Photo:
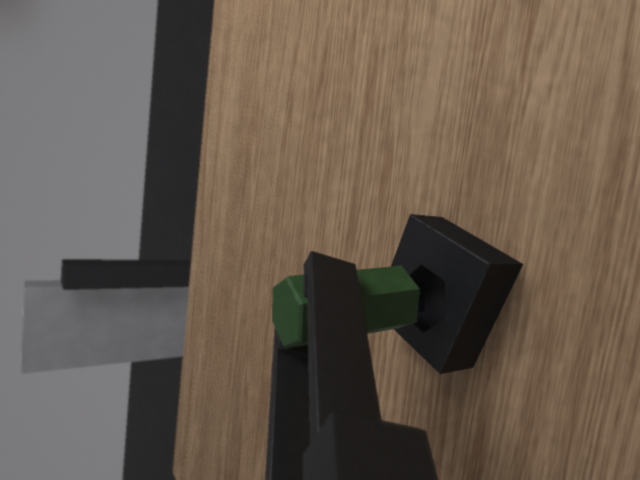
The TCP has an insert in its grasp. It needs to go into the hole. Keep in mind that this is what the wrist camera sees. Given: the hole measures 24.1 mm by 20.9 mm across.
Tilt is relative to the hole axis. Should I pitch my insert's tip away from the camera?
Yes.
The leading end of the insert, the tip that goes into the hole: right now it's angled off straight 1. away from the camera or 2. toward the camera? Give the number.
2
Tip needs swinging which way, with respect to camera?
Away from the camera.
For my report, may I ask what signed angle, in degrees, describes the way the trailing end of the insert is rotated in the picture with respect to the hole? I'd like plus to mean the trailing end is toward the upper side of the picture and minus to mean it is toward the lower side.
-4°
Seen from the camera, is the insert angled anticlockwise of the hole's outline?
No
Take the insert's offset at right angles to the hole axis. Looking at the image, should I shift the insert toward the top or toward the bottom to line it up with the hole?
Shift it toward the bottom of the image.
